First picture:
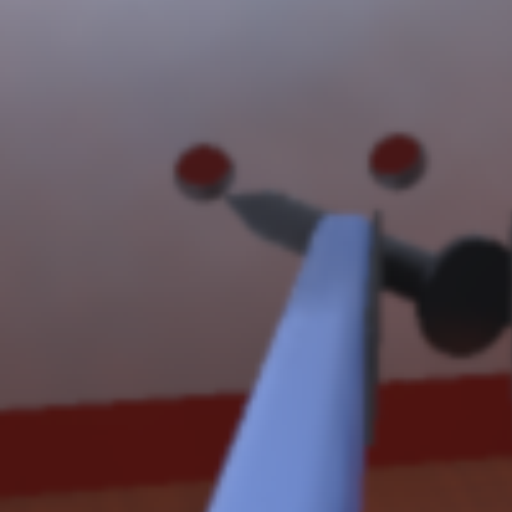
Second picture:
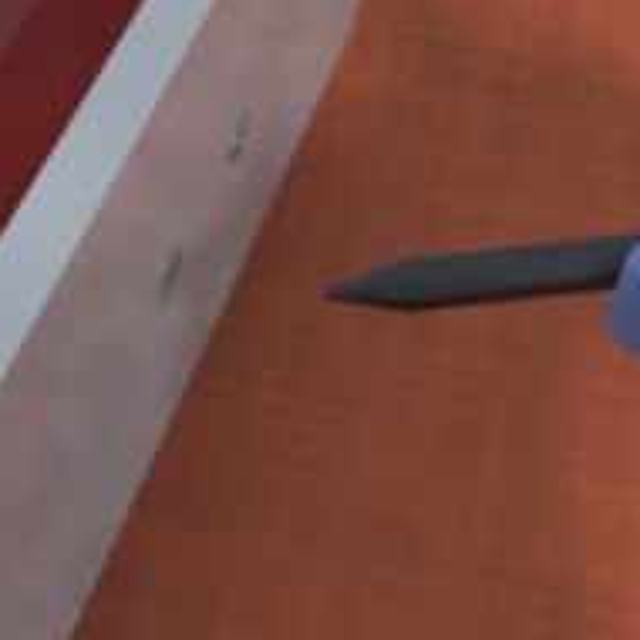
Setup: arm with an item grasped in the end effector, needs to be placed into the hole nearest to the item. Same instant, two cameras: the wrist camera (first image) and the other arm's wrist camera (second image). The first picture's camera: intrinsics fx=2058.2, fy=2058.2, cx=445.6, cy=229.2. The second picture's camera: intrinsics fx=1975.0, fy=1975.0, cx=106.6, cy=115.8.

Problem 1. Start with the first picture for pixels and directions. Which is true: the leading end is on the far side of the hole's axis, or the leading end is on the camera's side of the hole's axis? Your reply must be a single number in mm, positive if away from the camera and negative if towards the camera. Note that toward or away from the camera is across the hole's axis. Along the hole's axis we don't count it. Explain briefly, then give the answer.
The first picture: leading end at [226, 197], hole at [204, 173]
The second picture: leading end at [322, 294], hole at [170, 278]
Let g be the gap along the axis, d the offset away from the first picture's camera, and s the offset to the right in the first picture
s ≈ 1.7 mm
In the first picture it looks 2.7 mm out along the axis: 0.34 g + 0.94 d - 0.01 s = 2.7
In the second picture it looks 12.9 mm out along the axis: 0.98 g + 0.14 d + 0.11 s = 12.9
Solving: g = 13.2 mm, d = -1.9 mm
So: -1.9

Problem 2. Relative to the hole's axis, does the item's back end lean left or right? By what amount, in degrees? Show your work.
Leading end at [226, 197]
30 mm back along its center line: [418, 275]
If it were straight, that would be at [251, 322]
The difference has a component of 174.8 px right
At about 11.91 px/mm, that's 174.8 / 11.91 = 14.7 mm
Its back end leans asin(14.7 / 30) = 29° that way, so its leading end points left
So: Right, 29°

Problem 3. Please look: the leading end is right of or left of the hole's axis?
Right
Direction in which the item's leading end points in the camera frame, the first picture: [-0.63, -0.23, 0.74]
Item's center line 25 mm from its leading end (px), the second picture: [600, 263]
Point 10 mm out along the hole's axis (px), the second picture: [279, 311]
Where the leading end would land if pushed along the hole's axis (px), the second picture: [177, 250]
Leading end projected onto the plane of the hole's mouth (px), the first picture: [217, 153]

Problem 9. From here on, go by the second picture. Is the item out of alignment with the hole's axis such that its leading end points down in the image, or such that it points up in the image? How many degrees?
Down, 22°
